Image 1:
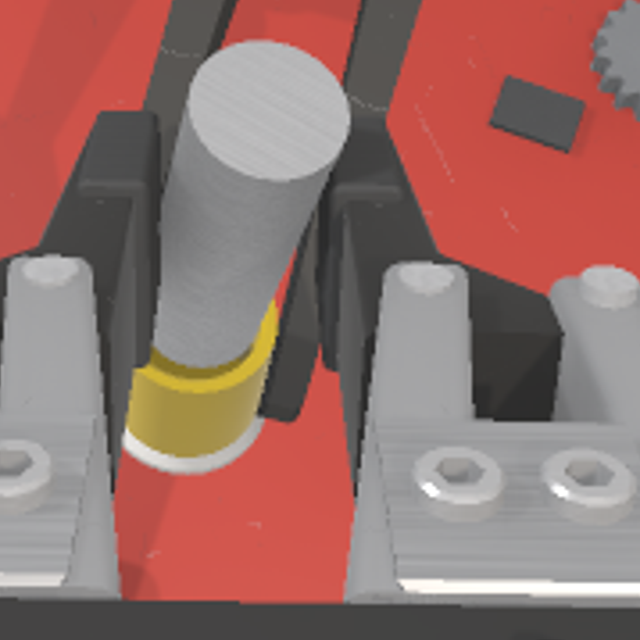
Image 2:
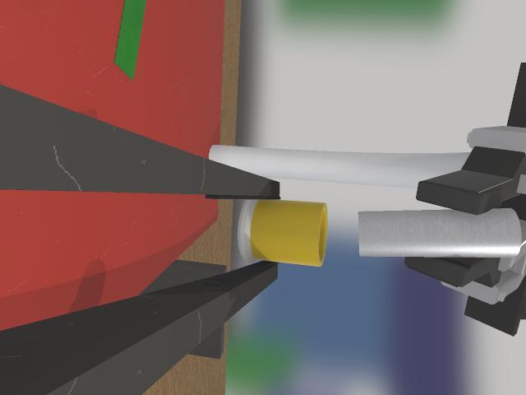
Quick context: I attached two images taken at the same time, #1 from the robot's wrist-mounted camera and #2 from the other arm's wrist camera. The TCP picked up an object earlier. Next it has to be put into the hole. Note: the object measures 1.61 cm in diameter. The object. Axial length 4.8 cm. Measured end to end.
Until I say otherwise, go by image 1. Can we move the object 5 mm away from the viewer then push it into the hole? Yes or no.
No. Tilt the object's tail end 4.9° to the left and 2.8° away from the viewer, pivoting on its tip. Then make that move, and guide it straight in.
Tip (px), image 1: [199, 309]
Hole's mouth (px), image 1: [196, 317]
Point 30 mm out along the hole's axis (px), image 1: [212, 202]
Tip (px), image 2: [358, 233]
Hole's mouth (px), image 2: [323, 234]
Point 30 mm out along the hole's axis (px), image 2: [413, 242]
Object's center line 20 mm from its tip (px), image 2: [418, 233]
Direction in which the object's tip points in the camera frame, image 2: [-0.97, 0.03, 0.25]
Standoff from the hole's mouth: 12 mm
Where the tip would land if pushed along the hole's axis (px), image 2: [325, 230]
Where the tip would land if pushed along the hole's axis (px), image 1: [193, 349]
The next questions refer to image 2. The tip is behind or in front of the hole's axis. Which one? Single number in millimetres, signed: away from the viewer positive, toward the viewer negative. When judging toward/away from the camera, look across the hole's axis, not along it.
5
